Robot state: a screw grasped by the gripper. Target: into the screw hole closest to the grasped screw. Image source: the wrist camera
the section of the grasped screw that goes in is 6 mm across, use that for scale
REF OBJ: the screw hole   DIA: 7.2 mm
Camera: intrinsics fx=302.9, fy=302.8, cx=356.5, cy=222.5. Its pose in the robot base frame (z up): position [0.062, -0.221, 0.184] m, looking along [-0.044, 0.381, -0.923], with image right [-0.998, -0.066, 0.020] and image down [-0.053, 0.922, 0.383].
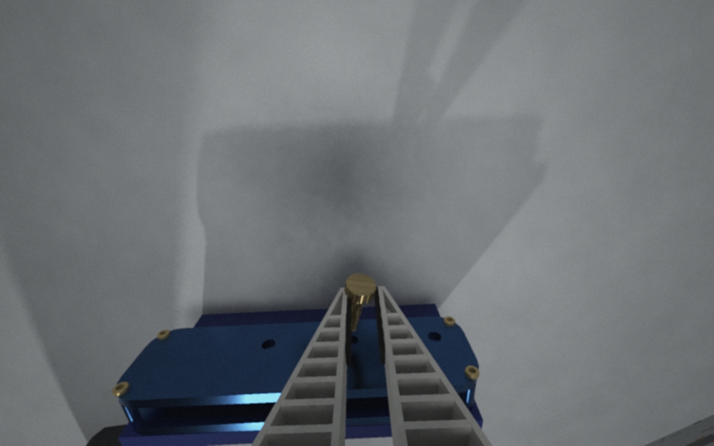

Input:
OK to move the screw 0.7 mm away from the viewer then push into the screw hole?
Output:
Not yet. Tilt the screw's tail end 10.6° to the left and 13.1° away from the viewer, pivoting on its tip. Then make that move, and slide it straight in.
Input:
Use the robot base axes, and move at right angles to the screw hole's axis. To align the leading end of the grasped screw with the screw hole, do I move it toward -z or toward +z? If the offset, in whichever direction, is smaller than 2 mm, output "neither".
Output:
neither
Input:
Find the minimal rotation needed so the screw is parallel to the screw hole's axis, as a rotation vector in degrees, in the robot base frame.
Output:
[12, 1, 11]
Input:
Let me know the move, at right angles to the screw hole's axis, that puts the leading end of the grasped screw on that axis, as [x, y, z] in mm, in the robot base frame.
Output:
[0.1, 0.0, -0.7]
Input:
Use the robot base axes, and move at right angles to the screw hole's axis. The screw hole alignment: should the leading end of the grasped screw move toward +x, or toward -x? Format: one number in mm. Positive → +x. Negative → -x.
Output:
+0.1
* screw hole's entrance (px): (351, 340)
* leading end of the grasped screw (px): (350, 327)
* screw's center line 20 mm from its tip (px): (356, 301)
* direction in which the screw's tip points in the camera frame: [-0.16, 0.81, 0.57]
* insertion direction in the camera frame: [0.04, 0.92, 0.38]
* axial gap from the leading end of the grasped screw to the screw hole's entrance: 9.6 mm
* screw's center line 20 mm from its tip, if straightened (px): (348, 295)
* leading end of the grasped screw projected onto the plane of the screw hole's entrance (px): (351, 341)
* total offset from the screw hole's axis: 0.7 mm
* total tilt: 16.8°
